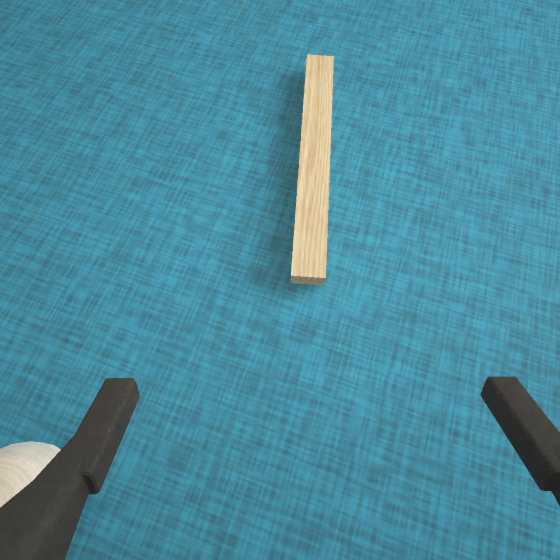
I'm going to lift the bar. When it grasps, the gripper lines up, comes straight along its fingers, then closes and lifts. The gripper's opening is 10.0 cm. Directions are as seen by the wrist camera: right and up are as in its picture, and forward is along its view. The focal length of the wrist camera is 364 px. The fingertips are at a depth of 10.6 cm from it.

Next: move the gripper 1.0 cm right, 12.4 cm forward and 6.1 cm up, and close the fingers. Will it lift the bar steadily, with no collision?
Yes.

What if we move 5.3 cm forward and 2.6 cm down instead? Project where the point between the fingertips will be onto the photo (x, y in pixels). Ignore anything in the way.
(300, 411)

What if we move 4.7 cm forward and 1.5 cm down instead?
(301, 390)
